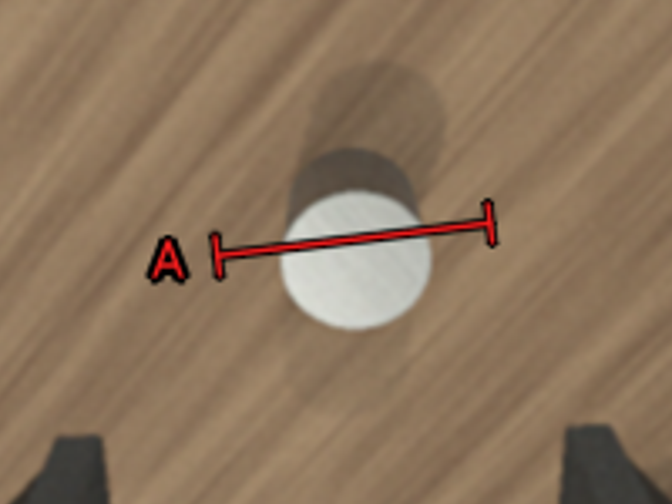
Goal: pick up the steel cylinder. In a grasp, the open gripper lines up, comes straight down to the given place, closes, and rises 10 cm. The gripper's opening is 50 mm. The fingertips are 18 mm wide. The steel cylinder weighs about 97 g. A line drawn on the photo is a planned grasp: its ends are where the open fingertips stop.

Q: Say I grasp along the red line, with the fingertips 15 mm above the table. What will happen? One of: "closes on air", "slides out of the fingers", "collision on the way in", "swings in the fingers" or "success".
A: success
